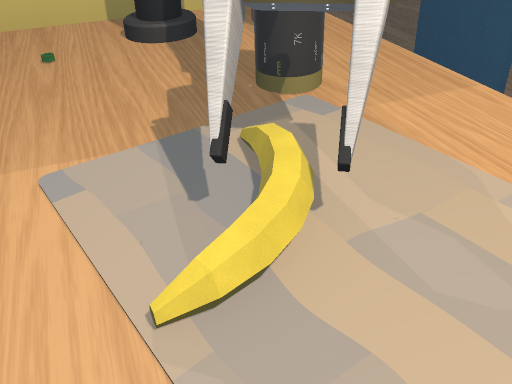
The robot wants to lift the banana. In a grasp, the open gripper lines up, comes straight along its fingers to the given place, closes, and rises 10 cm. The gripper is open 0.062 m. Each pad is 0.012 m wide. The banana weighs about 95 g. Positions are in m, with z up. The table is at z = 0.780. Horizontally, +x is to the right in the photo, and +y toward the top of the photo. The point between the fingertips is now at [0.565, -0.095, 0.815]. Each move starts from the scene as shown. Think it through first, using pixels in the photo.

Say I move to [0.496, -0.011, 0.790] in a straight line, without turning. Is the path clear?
Path of the gripper's tip: [279, 163] to [177, 138]
Height above the table: 0.035 m to 0.010 m
After 0.027 m, a finger hits the banana at [303, 162].
Answer: No

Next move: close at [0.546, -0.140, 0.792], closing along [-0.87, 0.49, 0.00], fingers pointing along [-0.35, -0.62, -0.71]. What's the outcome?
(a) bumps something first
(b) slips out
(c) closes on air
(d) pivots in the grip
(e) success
Open fingertips: [193, 233] and [302, 269]
Their height above the table: 0.012 m
Way in: clear.
The fingers overlap it by 0.028 m from their tips.
Width at the pads: 0.030 m
Once gripped, the pads press on it head-on.
Weight: about 95 g
Center of mass: [267, 195]
The pads can hold that.
Answer: e

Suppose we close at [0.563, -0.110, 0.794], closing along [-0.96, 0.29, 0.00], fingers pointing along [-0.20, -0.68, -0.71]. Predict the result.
Open fingertips: [223, 202] and [334, 218]
Their height above the table: 0.014 m
Way in: clear.
The fingers overlap it by 0.024 m from their tips.
Width at the pads: 0.030 m
Once gripped, the pads press on it head-on.
Weight: about 95 g
Center of mass: [267, 195]
The pads can hold that.
Answer: It's held firmly, and lifts cleanly.
